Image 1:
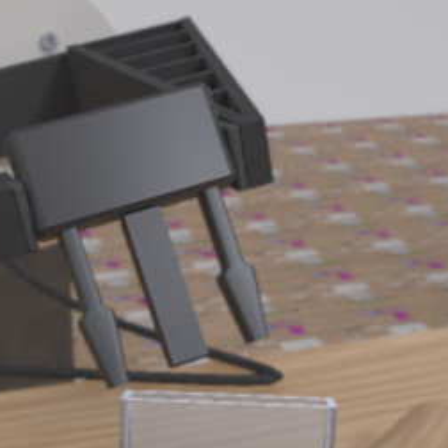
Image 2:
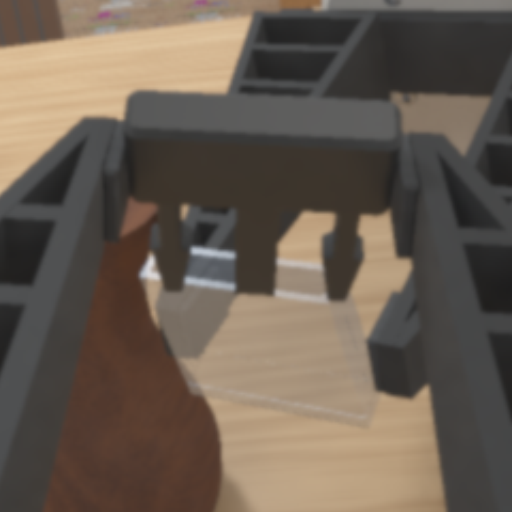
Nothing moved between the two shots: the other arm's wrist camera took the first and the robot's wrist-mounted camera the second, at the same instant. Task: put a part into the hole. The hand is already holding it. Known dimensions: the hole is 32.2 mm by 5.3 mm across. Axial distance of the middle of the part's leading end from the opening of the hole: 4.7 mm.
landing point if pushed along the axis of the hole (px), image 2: (262, 303)
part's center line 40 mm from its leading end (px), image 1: (113, 136)
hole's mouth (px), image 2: (238, 271)
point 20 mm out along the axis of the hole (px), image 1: (232, 275)
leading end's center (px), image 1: (189, 363)
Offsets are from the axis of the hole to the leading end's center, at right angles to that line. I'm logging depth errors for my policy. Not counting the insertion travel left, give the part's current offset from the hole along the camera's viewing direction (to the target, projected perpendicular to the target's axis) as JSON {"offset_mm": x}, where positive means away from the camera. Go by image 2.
{"offset_mm": -8.7}
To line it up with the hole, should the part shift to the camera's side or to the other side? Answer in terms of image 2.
the other side
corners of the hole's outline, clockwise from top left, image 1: (131, 391), (325, 399), (328, 405), (128, 398)
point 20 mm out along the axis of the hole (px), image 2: (204, 182)
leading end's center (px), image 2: (255, 282)
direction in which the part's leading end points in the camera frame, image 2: [0.02, 0.65, 0.76]
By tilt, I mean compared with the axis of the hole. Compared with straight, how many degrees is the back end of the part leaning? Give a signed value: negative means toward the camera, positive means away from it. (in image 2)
-20°
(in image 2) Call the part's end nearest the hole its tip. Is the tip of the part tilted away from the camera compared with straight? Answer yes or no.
yes
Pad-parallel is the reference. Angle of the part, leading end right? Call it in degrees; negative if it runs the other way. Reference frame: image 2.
0
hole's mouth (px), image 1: (228, 398)
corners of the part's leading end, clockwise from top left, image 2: (165, 263), (346, 274), (347, 302), (162, 291)
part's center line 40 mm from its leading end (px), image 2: (261, 133)
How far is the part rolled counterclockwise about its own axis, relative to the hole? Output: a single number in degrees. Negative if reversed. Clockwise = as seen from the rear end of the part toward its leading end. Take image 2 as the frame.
18
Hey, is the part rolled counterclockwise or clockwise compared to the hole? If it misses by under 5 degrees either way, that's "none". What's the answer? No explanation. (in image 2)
counterclockwise
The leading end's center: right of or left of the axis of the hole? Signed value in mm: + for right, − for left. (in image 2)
1.9
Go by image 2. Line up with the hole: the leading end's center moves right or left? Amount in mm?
left, 1.9 mm
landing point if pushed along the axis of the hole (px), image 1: (188, 390)
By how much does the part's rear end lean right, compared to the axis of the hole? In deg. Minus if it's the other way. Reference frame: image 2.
11
